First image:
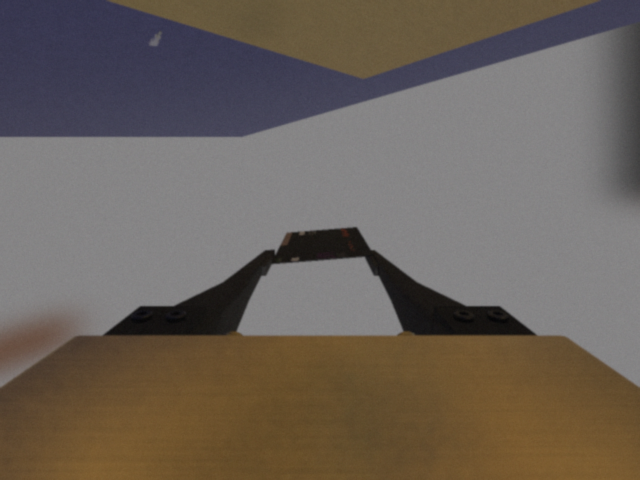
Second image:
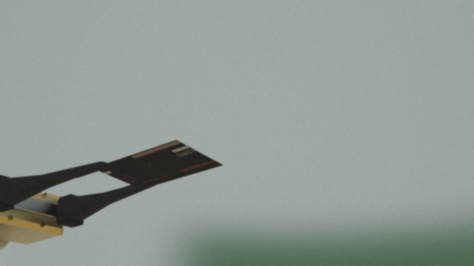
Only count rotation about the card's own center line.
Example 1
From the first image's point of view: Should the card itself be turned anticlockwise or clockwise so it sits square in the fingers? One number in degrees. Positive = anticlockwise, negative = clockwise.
-5

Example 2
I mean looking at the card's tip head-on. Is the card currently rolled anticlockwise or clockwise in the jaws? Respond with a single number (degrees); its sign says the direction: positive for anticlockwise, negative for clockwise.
-5

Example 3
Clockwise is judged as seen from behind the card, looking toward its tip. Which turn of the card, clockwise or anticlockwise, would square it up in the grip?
clockwise

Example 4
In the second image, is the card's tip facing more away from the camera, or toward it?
toward
